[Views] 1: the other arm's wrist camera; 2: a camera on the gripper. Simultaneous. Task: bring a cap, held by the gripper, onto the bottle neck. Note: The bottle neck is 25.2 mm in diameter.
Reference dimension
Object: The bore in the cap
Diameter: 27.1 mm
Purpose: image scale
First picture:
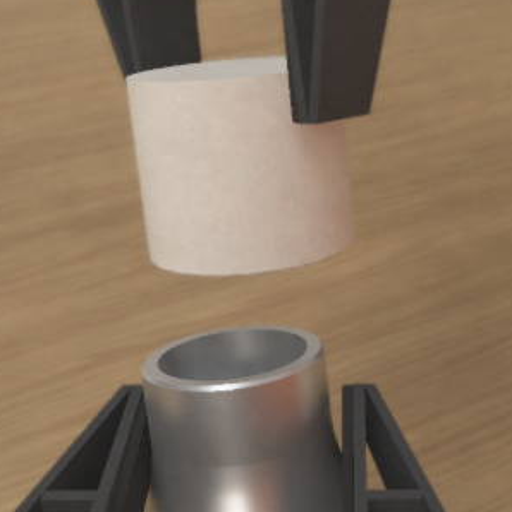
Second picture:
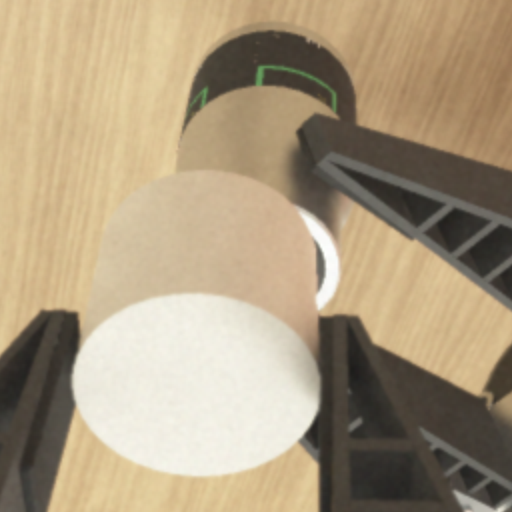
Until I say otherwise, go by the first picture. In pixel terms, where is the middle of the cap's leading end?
(253, 246)

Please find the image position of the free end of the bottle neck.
(233, 353)

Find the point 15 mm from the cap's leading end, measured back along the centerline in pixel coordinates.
(242, 145)

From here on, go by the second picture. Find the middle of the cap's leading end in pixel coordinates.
(208, 258)

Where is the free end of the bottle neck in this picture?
(258, 268)

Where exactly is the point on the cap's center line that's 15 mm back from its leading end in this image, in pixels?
(202, 330)

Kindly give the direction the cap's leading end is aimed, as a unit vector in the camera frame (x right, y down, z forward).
[-0.01, -0.55, 0.84]

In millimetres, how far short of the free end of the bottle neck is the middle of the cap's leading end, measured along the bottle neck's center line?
12.1 mm

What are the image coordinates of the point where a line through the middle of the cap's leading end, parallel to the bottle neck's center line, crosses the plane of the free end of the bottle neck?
(216, 209)

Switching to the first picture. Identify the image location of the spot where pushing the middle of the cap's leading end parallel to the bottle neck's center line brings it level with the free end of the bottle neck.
(262, 324)

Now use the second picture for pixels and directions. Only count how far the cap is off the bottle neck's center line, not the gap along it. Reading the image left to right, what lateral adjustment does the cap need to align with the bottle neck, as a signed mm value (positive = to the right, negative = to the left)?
+7.3 mm

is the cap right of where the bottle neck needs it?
no

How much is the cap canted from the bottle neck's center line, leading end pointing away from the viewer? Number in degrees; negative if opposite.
-1

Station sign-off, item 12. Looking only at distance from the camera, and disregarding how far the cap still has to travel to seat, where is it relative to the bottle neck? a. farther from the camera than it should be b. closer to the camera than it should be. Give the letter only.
b

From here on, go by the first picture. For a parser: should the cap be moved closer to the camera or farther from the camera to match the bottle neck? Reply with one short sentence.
It should be moved closer to the camera.

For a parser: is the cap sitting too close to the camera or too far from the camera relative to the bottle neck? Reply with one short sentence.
It is too far from the camera.

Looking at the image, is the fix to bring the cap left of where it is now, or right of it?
The fix is to bring it left.
